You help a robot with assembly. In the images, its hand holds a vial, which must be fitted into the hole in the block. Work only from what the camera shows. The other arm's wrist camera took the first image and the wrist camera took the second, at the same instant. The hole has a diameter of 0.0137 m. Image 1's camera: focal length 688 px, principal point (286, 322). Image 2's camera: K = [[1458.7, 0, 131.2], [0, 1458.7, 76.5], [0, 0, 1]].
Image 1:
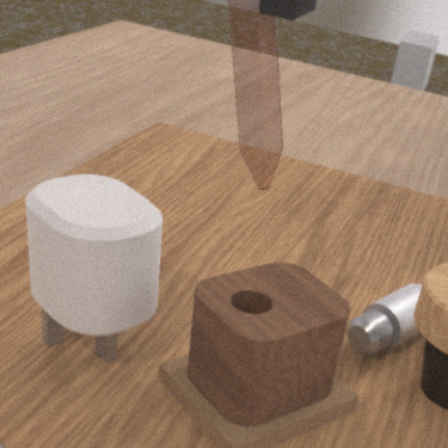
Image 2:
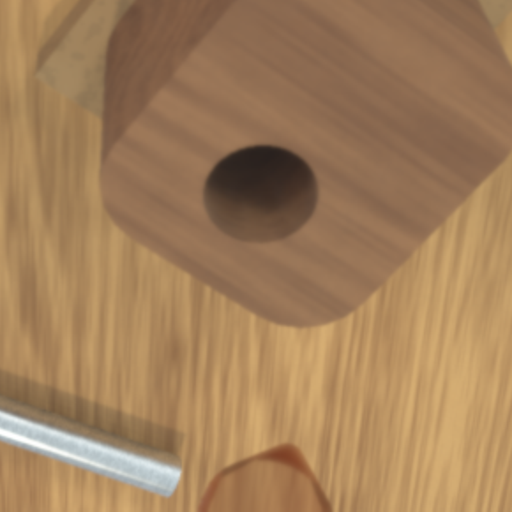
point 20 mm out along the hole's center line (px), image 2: (274, 295)
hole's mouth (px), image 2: (260, 194)
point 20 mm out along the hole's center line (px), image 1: (260, 245)
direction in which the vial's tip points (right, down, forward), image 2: [0.27, -0.27, 0.92]
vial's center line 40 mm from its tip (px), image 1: (253, 32)
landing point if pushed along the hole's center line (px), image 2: (257, 227)
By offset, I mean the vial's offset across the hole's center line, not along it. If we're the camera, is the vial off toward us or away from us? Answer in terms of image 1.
toward us
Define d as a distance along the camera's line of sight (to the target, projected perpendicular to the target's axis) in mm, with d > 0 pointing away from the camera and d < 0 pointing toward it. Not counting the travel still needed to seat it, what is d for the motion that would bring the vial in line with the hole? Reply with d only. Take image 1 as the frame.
4.3
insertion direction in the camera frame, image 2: [0.00, -0.46, 0.89]
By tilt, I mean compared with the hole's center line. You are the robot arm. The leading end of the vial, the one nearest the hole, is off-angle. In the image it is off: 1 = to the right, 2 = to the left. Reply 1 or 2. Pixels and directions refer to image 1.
1
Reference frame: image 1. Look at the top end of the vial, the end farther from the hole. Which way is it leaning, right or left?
Left
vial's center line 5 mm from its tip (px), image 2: (278, 485)
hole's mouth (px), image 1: (251, 301)
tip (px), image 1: (264, 188)
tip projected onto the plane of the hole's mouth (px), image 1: (246, 308)
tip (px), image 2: (288, 457)
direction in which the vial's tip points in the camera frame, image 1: [0.05, 0.94, 0.33]
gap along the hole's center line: 39.9 mm
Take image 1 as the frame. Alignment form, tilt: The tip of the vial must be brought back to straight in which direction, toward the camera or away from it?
The tip must be brought back 14° away from the camera.
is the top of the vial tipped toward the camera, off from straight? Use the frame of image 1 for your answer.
no
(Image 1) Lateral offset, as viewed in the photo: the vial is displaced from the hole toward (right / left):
Left
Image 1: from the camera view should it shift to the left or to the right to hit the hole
to the right
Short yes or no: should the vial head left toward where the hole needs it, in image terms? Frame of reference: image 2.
No
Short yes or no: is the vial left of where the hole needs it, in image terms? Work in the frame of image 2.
Yes
